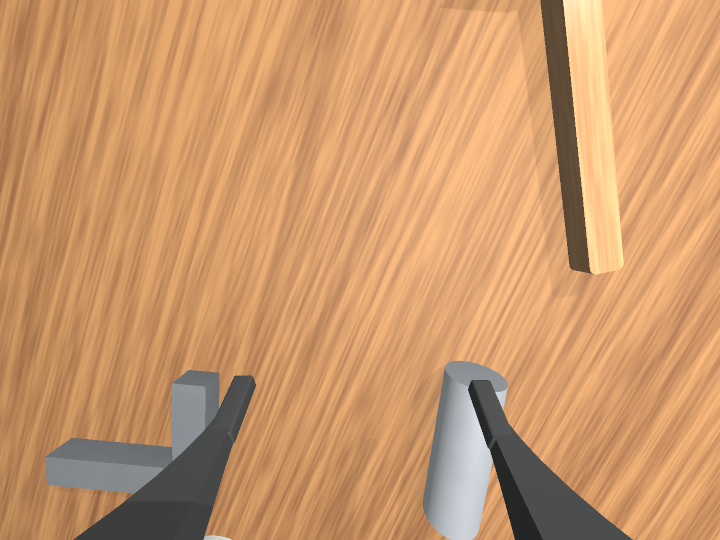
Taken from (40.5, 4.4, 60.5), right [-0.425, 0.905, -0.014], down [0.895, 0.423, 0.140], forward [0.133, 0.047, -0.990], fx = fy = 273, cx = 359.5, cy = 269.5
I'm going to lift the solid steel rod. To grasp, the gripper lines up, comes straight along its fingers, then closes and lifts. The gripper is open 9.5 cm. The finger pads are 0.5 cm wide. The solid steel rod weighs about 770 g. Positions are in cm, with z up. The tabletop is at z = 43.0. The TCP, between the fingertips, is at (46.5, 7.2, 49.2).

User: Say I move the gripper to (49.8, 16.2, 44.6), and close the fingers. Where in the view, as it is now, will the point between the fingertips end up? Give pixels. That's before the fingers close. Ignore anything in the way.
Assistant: (467, 442)

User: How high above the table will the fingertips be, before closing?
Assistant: 1.6 cm

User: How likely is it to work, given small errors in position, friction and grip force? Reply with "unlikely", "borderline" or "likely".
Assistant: likely

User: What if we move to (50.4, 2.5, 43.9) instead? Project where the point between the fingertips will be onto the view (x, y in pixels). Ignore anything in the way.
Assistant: (271, 358)

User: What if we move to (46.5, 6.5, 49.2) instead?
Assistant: (347, 376)

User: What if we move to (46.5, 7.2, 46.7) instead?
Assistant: (361, 357)

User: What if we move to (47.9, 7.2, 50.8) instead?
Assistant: (346, 433)

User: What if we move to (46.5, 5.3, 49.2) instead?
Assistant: (322, 365)

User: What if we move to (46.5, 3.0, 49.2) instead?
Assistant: (274, 343)

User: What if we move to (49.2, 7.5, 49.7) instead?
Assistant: (342, 442)
